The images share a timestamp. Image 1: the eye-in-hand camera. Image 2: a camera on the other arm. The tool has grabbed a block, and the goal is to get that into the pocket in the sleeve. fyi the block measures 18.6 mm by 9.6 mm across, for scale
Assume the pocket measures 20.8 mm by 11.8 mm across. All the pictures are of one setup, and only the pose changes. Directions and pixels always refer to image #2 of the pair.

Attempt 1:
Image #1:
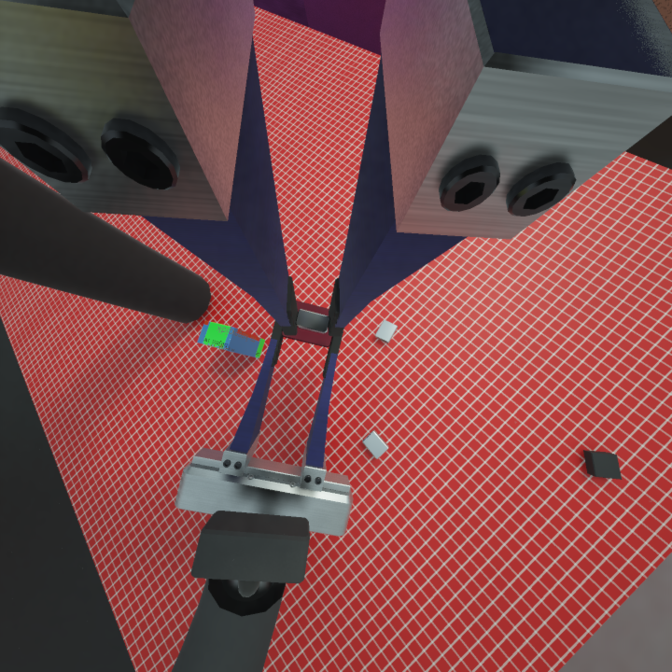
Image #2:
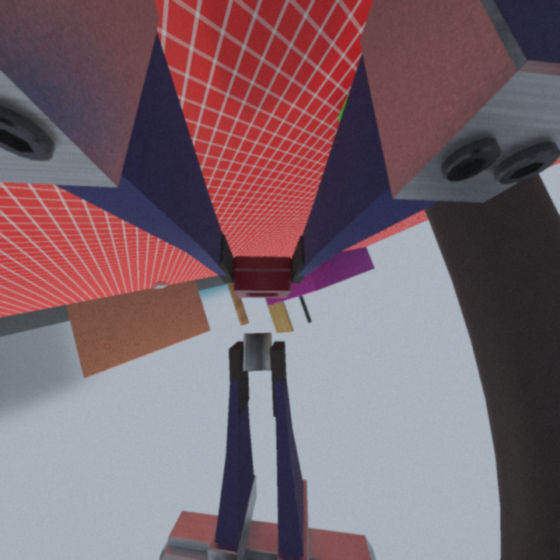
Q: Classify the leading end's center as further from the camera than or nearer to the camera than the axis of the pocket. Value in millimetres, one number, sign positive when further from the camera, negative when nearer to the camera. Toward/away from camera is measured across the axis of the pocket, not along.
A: -2

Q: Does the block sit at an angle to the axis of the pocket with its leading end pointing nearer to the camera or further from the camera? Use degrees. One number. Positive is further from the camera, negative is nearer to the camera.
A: 0.3

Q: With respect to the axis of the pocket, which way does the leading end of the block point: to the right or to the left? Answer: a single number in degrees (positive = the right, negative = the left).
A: -0.5

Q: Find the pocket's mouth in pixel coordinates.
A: (262, 294)

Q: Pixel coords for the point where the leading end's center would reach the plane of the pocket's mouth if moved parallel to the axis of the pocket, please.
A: (258, 294)

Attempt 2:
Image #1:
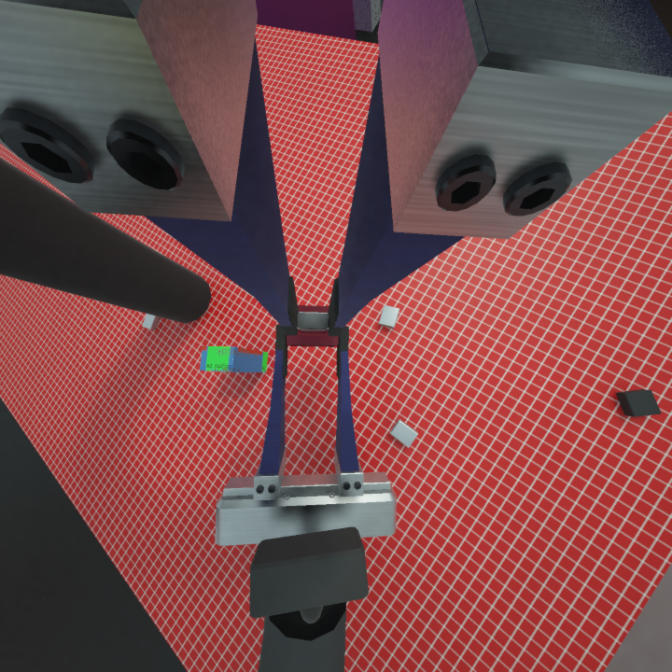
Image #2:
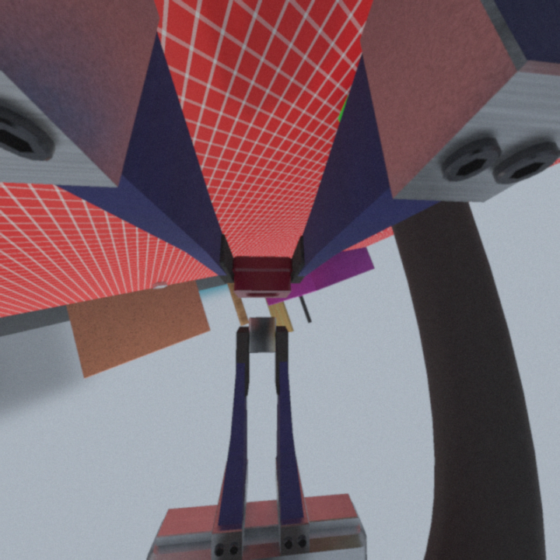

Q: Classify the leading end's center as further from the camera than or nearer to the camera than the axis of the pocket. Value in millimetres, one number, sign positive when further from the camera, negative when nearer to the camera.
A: 0

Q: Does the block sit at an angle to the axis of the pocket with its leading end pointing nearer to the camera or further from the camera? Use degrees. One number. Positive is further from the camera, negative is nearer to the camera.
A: 0.0

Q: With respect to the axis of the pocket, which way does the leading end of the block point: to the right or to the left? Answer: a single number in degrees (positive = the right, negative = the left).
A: 0.0

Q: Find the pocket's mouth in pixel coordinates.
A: (262, 294)

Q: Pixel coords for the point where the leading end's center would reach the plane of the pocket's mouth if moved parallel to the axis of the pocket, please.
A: (262, 294)

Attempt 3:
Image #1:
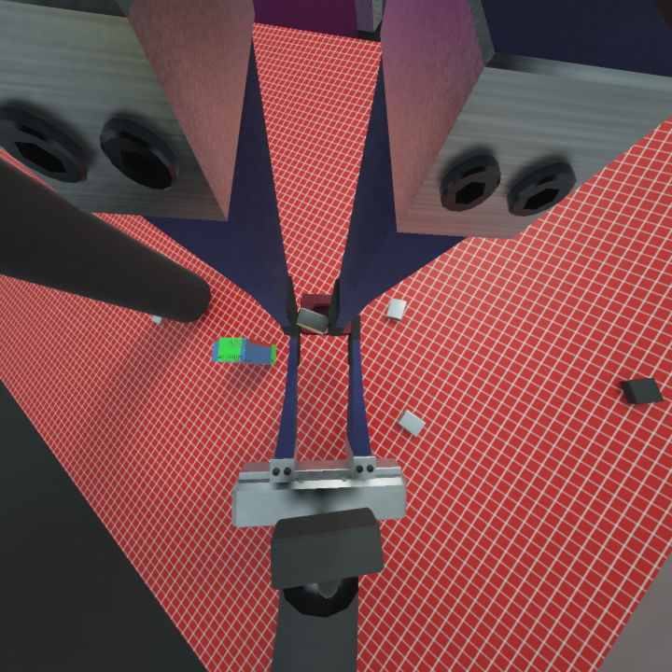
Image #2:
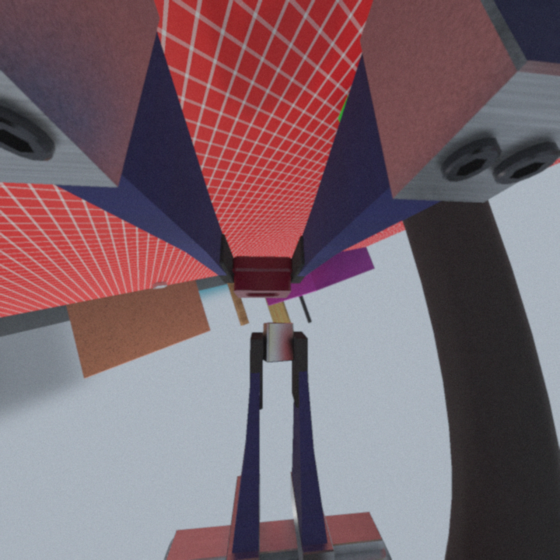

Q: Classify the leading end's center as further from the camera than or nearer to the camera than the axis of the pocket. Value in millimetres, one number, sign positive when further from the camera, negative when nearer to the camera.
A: -9

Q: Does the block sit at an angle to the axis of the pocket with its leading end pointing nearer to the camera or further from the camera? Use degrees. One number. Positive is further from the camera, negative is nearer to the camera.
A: 0.1

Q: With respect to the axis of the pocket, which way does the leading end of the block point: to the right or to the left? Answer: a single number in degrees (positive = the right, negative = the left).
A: 0.5

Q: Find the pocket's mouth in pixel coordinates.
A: (262, 294)

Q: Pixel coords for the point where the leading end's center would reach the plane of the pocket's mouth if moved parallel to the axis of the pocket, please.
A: (277, 292)

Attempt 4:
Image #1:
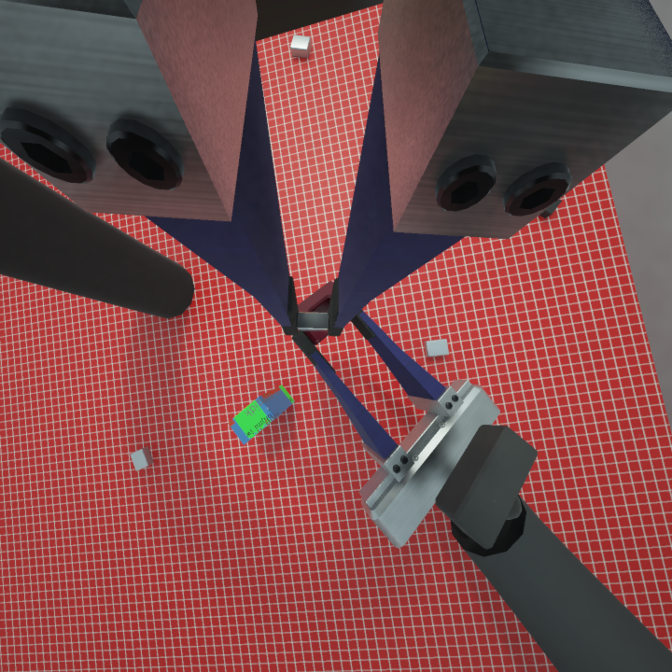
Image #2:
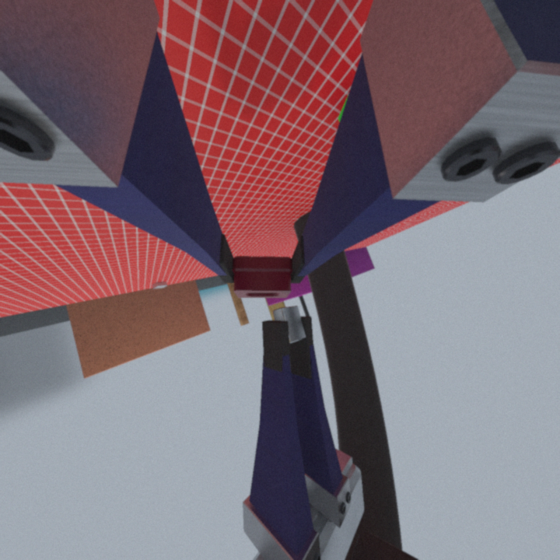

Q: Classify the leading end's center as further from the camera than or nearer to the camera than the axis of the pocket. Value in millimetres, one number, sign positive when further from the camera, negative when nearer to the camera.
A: -2

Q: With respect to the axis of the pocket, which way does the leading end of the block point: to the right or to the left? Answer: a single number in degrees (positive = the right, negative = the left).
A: -11.9

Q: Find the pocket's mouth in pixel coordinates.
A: (262, 294)

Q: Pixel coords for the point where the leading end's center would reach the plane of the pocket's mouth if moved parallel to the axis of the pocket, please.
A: (285, 293)

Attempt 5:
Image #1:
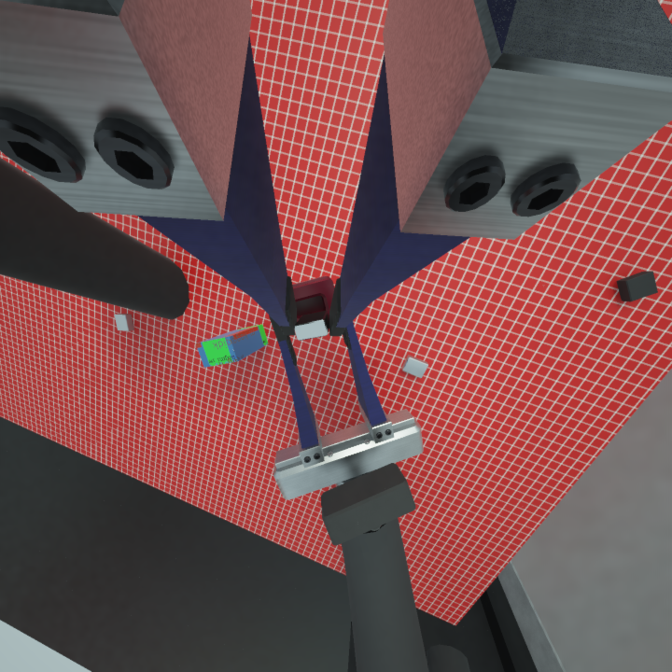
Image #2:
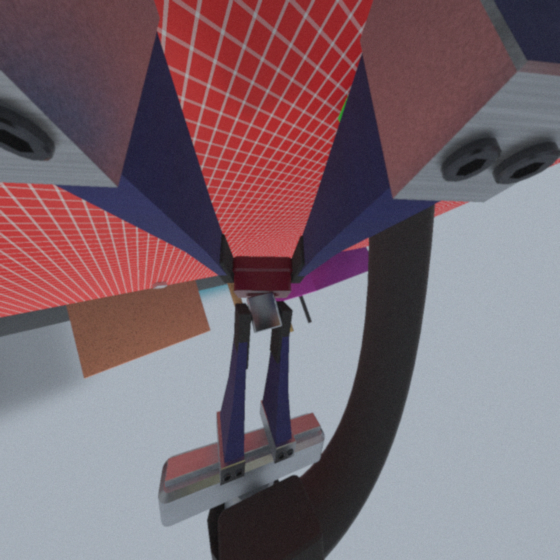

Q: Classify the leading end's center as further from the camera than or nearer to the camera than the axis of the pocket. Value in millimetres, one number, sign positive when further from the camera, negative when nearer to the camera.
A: -8

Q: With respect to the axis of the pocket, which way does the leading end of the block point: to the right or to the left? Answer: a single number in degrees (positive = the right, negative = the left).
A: -14.4

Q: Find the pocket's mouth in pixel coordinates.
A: (262, 294)

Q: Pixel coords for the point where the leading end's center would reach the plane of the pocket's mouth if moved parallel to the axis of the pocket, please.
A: (259, 292)
